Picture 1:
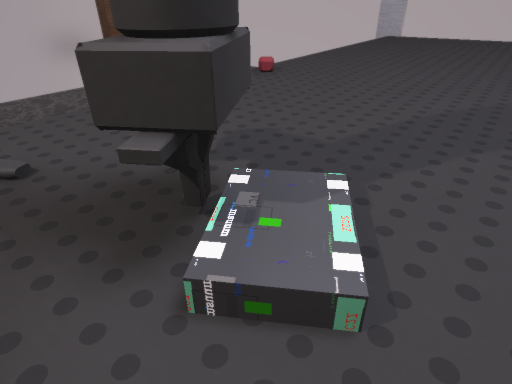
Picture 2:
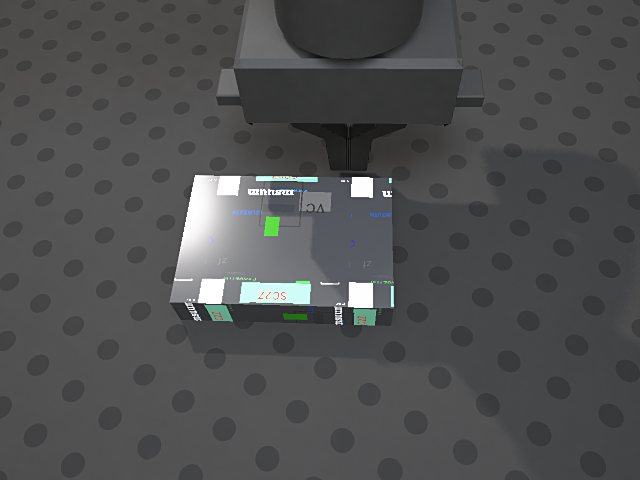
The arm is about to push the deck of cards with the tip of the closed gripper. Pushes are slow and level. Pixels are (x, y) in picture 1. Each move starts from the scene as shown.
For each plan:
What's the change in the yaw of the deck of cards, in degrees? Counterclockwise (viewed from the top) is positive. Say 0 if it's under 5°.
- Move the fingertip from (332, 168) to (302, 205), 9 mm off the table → 0
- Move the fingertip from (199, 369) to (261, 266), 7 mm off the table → 0
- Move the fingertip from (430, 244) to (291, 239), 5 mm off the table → 0
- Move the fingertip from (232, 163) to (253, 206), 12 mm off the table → 10
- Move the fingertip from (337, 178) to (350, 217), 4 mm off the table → -22
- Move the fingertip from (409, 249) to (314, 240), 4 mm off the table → 0
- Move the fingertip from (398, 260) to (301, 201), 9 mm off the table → 27
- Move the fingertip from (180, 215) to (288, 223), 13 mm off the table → 0
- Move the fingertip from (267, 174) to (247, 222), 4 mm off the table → 19
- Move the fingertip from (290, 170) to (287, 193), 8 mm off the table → 0
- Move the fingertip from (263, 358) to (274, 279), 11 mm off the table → 0
